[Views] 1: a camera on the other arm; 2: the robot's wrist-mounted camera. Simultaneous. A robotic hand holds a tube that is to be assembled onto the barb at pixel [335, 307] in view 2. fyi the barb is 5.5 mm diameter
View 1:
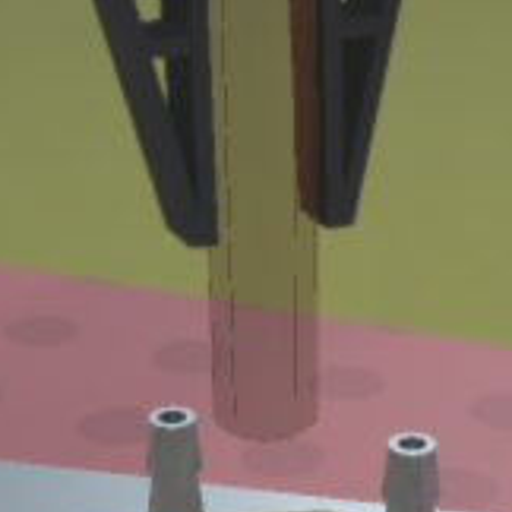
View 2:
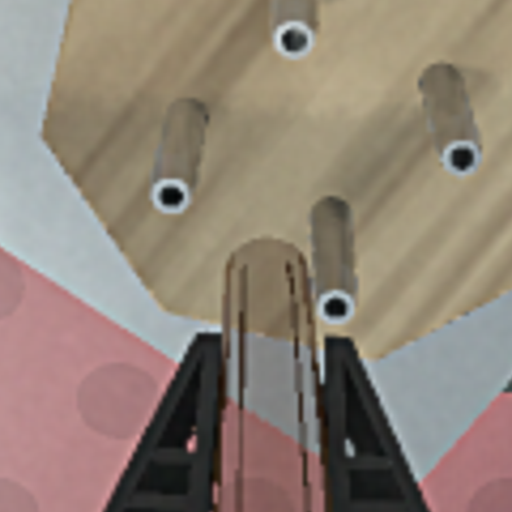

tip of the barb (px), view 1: (172, 417)
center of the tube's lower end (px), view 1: (265, 415)
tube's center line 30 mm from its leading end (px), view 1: (259, 108)
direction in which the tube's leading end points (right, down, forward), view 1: [-0.02, 0.82, 0.58]
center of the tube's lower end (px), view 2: (266, 276)
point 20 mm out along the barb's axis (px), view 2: (341, 418)
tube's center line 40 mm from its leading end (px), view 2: (273, 497)
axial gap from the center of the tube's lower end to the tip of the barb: 1 mm
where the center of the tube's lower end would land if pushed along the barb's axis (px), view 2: (266, 274)
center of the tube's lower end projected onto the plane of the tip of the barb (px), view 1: (265, 420)
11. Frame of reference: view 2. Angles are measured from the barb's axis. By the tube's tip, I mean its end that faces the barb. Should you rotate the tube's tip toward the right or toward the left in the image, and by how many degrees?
Toward the right, 2°
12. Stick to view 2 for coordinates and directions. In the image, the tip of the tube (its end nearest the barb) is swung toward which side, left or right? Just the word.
left
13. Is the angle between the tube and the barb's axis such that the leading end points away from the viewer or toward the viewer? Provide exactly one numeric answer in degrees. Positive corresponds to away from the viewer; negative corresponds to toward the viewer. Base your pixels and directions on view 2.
+4
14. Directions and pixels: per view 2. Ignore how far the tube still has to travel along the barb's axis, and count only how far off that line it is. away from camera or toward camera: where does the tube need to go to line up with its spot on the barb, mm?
away from camera, 4 mm
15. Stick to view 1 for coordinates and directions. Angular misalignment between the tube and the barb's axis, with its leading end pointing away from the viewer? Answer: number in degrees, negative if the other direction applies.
+5
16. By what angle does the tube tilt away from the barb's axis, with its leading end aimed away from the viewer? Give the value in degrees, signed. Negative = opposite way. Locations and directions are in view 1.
+5
